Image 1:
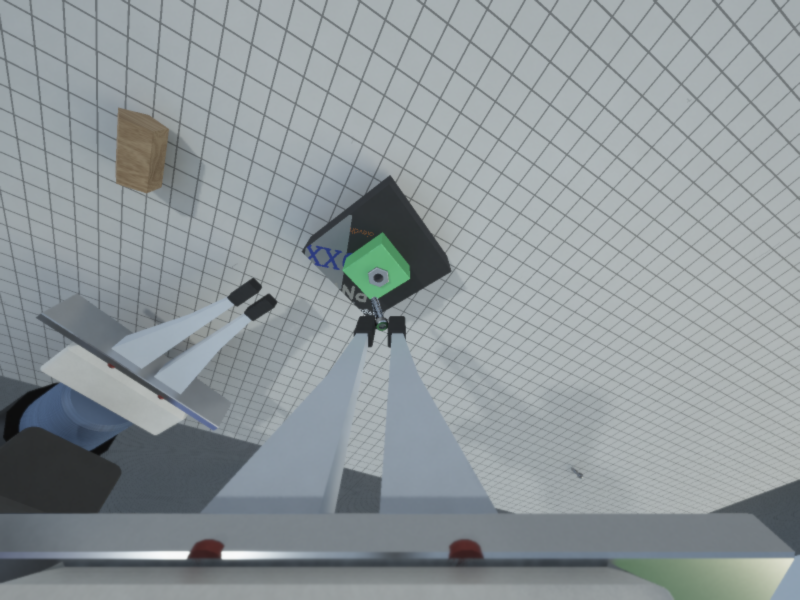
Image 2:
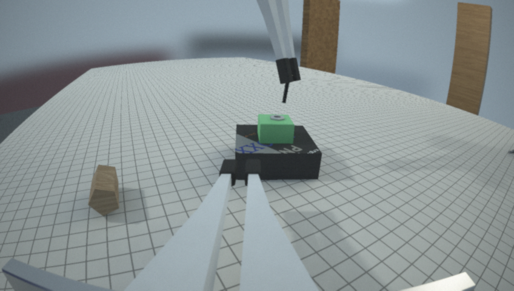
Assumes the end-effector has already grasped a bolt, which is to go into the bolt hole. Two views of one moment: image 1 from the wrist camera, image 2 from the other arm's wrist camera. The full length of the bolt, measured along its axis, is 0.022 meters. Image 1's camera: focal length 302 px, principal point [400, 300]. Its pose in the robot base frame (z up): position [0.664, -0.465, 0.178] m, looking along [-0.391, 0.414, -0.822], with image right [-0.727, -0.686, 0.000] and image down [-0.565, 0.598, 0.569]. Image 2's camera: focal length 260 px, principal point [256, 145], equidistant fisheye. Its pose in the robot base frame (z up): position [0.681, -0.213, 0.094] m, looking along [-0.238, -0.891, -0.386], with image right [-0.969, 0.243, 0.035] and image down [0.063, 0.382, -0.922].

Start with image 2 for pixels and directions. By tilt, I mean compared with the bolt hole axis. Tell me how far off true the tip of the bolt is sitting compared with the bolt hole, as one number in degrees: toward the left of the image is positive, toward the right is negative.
7°

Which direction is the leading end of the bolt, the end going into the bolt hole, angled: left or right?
left

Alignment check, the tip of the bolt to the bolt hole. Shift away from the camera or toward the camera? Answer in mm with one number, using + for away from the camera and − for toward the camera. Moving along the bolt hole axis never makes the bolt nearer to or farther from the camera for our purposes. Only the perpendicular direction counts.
+4.0

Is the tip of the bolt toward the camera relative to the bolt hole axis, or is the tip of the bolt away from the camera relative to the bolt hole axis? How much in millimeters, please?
Toward, 4.0 mm

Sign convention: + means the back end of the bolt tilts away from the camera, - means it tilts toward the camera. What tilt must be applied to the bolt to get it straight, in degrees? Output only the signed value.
-12

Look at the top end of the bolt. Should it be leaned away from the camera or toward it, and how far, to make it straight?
Toward the camera, 12 degrees

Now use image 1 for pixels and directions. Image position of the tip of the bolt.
[374, 299]

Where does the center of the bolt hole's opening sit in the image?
[378, 278]

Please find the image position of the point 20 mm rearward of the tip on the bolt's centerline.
[381, 324]

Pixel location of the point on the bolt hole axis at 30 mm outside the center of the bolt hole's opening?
[374, 311]

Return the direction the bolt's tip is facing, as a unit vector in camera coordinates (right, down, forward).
[-0.24, -0.56, 0.79]

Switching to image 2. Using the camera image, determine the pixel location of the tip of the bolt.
[283, 103]

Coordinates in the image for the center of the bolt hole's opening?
[277, 116]

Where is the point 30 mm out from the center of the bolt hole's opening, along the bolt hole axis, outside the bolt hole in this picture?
[279, 78]

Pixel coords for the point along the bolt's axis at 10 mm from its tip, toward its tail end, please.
[286, 89]

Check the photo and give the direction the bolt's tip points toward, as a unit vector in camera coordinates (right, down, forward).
[-0.17, 0.97, 0.19]

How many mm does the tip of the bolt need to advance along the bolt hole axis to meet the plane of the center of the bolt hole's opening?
12.2 mm

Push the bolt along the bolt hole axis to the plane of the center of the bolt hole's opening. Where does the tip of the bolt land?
[282, 118]

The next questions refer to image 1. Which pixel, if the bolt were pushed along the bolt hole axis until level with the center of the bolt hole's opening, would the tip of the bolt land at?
[375, 287]
